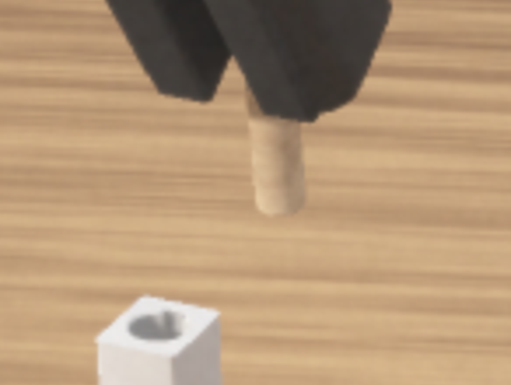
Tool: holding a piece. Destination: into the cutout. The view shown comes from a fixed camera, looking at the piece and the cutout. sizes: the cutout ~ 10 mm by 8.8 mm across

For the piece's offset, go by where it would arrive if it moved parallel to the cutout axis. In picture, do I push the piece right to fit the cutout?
No

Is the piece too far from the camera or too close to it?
Too far from the camera, by 36 mm.

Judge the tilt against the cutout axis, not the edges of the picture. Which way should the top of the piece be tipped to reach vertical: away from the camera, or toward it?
away

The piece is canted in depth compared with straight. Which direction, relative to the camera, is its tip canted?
Away from the camera

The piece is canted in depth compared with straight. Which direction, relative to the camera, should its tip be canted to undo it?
Toward the camera
